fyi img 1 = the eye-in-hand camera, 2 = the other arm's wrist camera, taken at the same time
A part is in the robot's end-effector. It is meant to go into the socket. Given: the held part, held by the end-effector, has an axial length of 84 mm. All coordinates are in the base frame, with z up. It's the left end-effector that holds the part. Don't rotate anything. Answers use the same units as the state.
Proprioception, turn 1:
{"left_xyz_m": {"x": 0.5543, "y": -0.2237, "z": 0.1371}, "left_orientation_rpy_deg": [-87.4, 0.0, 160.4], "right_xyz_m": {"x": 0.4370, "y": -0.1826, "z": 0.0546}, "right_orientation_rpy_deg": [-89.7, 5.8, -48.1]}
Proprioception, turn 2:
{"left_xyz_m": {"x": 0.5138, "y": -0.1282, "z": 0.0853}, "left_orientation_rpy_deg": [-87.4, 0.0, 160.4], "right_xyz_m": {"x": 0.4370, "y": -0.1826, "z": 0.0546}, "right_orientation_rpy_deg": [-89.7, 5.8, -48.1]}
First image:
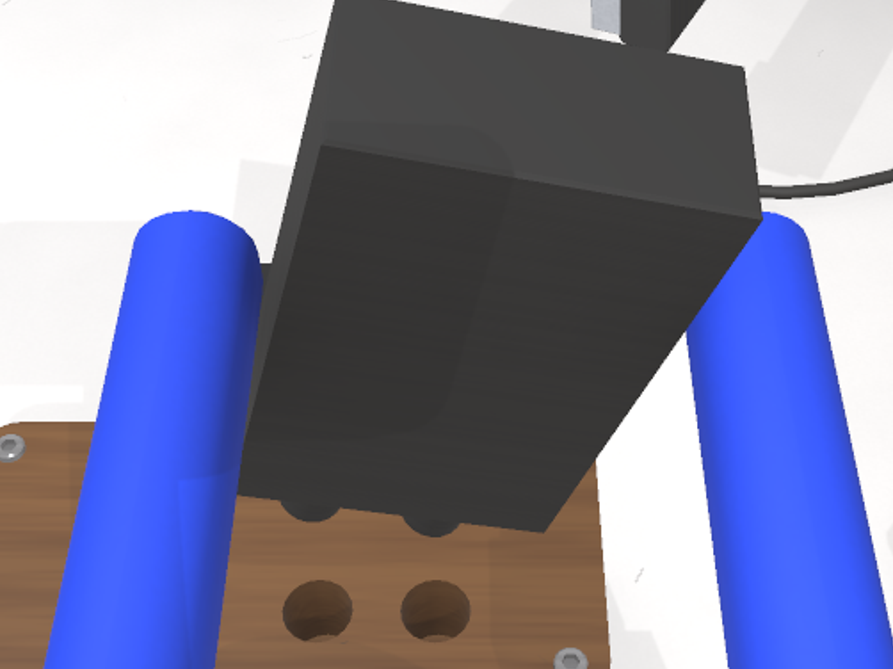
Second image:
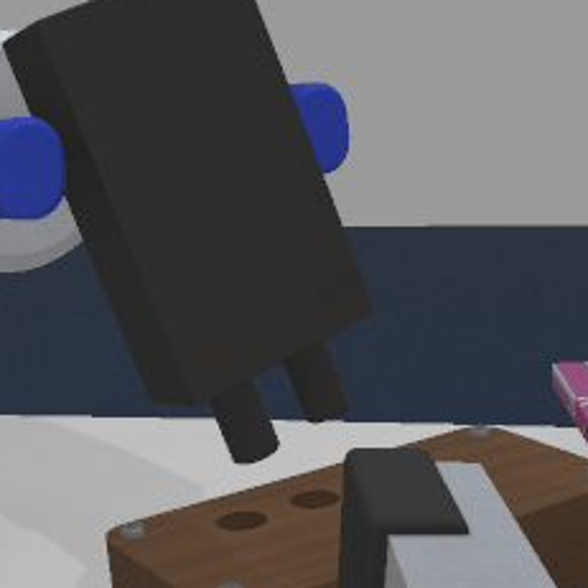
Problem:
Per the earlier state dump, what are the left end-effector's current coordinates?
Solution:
{"x": 0.5138, "y": -0.1282, "z": 0.0853}
